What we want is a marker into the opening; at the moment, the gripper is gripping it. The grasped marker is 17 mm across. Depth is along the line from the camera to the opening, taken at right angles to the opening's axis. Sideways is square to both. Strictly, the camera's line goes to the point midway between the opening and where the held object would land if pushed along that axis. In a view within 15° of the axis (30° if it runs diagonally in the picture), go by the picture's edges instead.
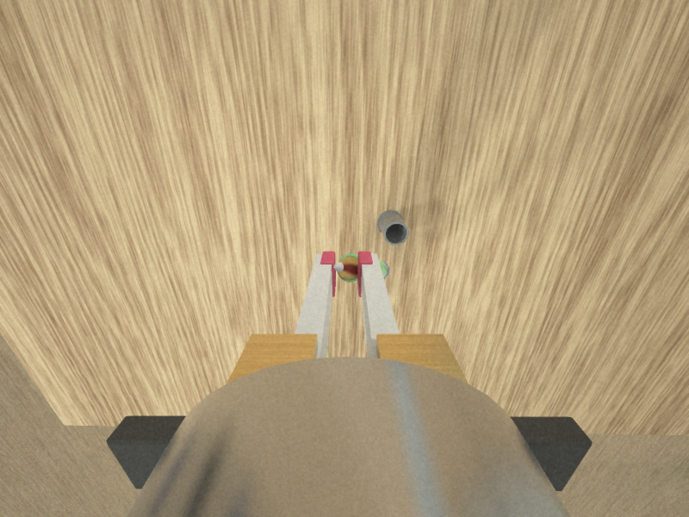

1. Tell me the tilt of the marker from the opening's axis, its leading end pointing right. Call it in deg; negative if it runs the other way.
+9
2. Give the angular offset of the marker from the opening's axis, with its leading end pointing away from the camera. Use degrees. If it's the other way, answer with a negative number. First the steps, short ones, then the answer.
Leading end at [379, 270]
50 mm back along its center line: [363, 268]
If it were straight, that would be at [388, 302]
The difference has a component of 34.2 px closer to the camera
At about 1.26 px/mm, that's 34.2 / 1.26 = 27.1 mm
Its rear end leans asin(27.1 / 50) = 33° that way, so its leading end points farther from the camera
Final answer: +33
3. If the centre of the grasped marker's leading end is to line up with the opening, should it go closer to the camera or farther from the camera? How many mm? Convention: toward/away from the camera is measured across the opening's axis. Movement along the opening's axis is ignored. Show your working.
Leading end at [379, 270], opening at [396, 234]
Gap along the axis ≈ 15.4 mm
Pushed straight in, it lands at [377, 262]
Its miss has a component of 20.1 px farther from the camera
Scale that way ≈ 1.01 px/mm
Offset = 20.1 / 1.01 = 19.9 mm
Final answer: Closer, 19.9 mm
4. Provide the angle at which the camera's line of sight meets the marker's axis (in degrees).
13°
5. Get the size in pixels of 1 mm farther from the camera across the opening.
1.1
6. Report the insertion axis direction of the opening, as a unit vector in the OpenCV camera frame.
[0.01, -0.41, 0.91]
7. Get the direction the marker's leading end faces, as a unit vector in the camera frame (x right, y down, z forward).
[0.36, 0.06, 0.93]
